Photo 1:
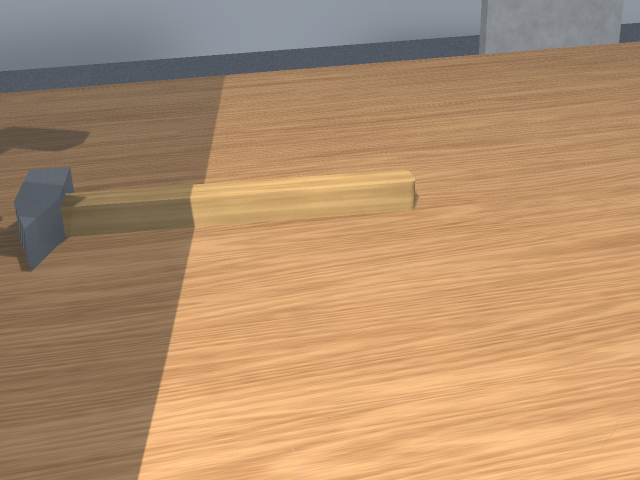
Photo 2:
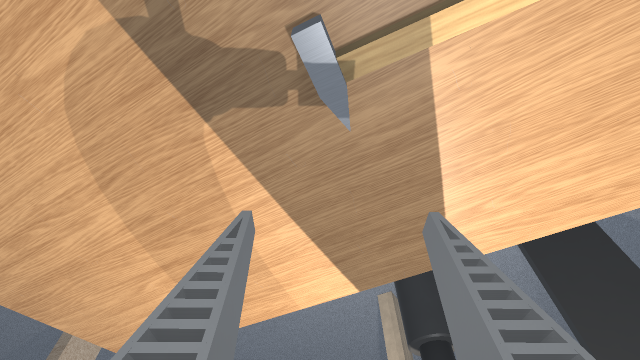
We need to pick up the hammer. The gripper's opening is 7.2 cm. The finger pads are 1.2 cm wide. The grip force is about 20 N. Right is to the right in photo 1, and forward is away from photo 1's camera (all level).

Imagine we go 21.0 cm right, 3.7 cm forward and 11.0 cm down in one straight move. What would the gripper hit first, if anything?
Nothing
